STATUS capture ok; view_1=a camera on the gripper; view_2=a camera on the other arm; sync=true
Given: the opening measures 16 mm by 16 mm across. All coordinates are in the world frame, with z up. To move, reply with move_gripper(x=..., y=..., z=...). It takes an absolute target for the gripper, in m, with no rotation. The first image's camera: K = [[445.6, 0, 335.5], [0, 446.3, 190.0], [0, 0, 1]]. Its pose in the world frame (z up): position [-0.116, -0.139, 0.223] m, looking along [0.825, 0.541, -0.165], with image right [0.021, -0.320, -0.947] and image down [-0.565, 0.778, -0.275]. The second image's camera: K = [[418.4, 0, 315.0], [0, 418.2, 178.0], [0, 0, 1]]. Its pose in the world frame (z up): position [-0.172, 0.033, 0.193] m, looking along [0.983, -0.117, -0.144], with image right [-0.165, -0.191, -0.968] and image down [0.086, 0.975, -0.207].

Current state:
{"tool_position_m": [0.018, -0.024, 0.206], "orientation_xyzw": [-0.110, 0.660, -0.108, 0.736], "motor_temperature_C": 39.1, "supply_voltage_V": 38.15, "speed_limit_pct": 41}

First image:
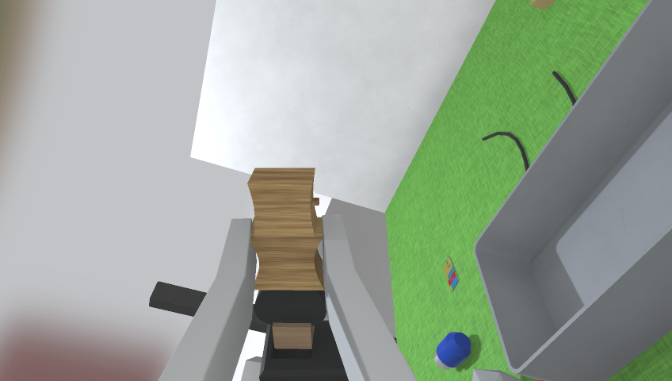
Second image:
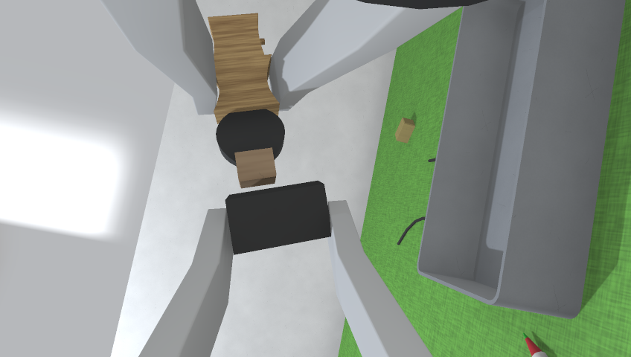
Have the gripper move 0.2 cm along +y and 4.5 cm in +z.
move_gripper(x=0.018, y=-0.022, z=0.251)
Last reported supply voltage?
38.15 V
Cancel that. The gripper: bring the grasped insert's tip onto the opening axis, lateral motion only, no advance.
move_gripper(x=0.018, y=-0.023, z=0.208)
